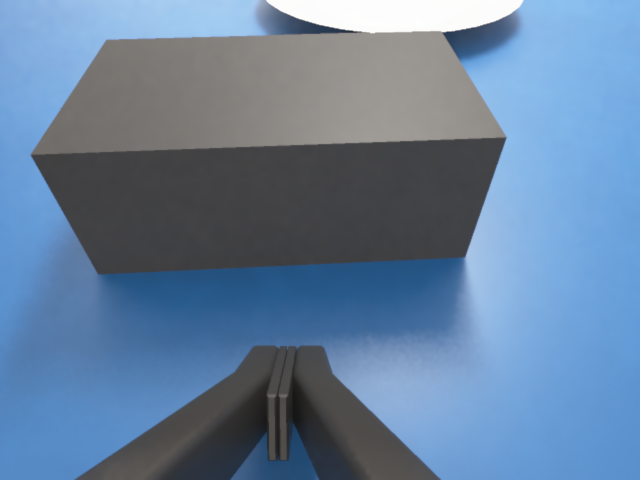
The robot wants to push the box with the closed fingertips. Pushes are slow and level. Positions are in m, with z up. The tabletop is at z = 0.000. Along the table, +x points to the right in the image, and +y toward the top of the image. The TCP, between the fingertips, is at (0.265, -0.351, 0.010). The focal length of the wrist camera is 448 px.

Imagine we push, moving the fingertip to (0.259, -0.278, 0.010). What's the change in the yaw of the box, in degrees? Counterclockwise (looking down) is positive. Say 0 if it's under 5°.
0
